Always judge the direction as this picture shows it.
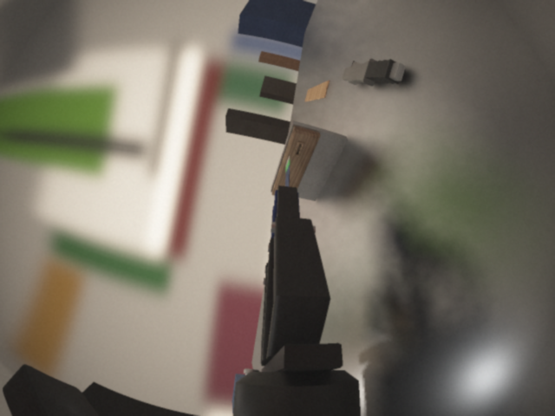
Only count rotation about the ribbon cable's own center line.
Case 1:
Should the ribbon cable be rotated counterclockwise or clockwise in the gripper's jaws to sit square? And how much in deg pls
Counterclockwise, 7.7 degrees
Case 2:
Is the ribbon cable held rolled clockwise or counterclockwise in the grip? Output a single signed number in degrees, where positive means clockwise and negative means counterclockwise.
7.7
